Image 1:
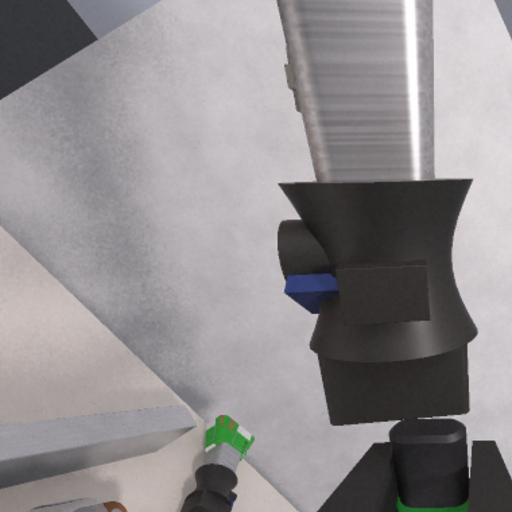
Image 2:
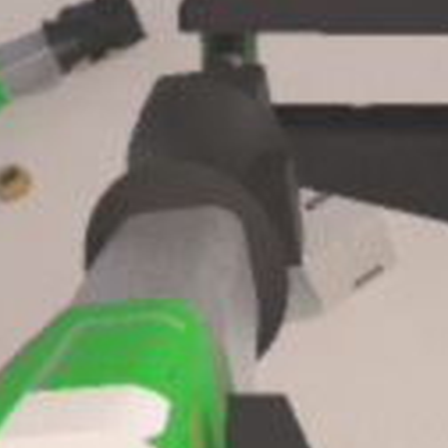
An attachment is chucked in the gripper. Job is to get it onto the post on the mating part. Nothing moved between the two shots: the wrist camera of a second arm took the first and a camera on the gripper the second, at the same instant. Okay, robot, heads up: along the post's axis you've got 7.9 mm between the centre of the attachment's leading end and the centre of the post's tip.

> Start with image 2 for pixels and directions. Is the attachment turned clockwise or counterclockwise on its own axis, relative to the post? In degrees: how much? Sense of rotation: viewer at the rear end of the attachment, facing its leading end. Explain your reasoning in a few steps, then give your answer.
Across its leading end, its midline runs from [169, 152] to [278, 139]
Matched to the post, that would run from [168, 145] to [279, 147]
So it's rolled about 9° counterclockwise
Answer: 9 degrees counterclockwise

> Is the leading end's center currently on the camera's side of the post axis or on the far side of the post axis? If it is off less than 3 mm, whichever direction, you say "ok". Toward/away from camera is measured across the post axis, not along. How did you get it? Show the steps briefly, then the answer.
Image 2: leading end at [223, 146], post at [226, 104]
Image 1: leading end at [403, 398], post at [427, 426]
Let g be the gap along the axis, d the offset away from image 2's camera, and s the offset to the right in image 2
s ≈ 0.1 mm
In image 2 it looks 7.3 mm out along the axis: 0.36 g + 0.93 d = 7.3
In image 1 it looks 7.0 mm out along the axis: 0.8 g + 0.17 d - 0.58 s = 7.0
Solving: g = 7.8 mm, d = 4.8 mm
Answer: far side

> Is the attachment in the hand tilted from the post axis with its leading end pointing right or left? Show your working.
Leading end at [223, 146]
50 mm back along its center line: [180, 292]
If it were straight, that would be at [213, 294]
The difference has a component of 33.2 px left
At about 7.52 px/mm, that's 33.2 / 7.52 = 4.4 mm
Its rear end leans asin(4.4 / 50) = 5° that way, so its leading end points right
Answer: right
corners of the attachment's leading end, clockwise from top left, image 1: [344, 384], [462, 375], [470, 414], [329, 427]
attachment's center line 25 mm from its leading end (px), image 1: [391, 290]
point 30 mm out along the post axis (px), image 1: [413, 307]
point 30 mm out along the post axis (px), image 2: [221, 174]
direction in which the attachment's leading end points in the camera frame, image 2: [0.12, -0.41, 0.91]
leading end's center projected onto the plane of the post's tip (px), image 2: [225, 129]
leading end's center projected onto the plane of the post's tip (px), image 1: [406, 426]
